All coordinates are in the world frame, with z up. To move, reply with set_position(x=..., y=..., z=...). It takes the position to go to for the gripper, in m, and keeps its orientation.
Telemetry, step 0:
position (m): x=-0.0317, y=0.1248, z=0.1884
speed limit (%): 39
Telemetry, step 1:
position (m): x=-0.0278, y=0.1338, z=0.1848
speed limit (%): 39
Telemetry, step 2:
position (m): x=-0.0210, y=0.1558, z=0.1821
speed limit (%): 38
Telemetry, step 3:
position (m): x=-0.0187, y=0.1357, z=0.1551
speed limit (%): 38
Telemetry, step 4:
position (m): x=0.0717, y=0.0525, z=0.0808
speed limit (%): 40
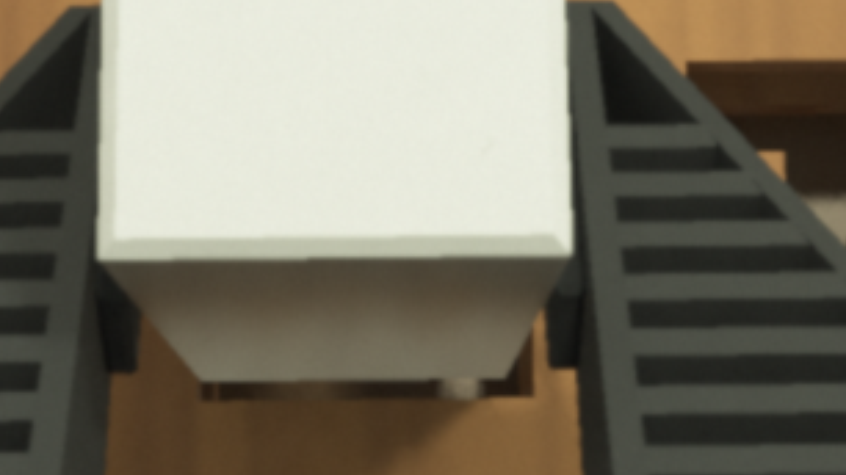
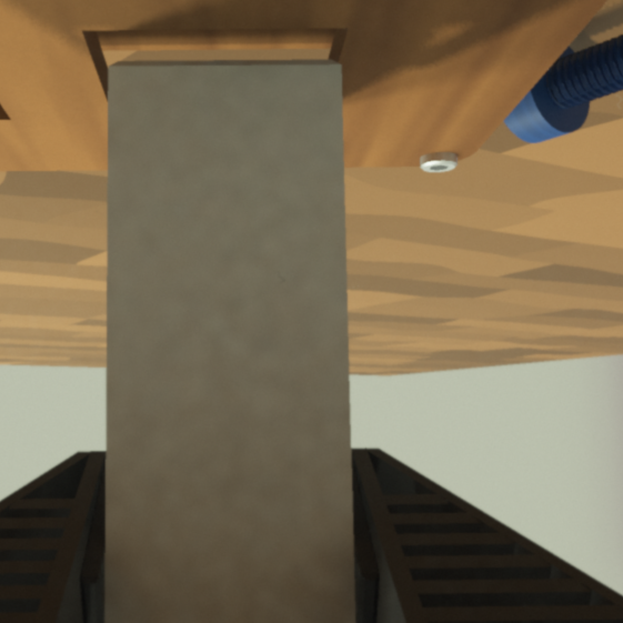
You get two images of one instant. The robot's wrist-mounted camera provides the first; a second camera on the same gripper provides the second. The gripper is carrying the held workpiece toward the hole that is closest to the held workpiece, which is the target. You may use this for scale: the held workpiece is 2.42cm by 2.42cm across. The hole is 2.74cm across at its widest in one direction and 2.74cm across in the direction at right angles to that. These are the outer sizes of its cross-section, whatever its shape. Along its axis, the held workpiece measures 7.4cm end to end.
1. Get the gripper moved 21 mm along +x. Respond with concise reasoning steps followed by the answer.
Now at x=0.0717, y=0.0525, z=0.0808
Move by x=0.0210, y=0.0000, z=0.0000
x: 0.0717 + 0.0210 = 0.0927
y: 0.0525 + 0.0000 = 0.0525
z: 0.0808 + 0.0000 = 0.0808
Final answer: set_position(x=0.0927, y=0.0525, z=0.0808)
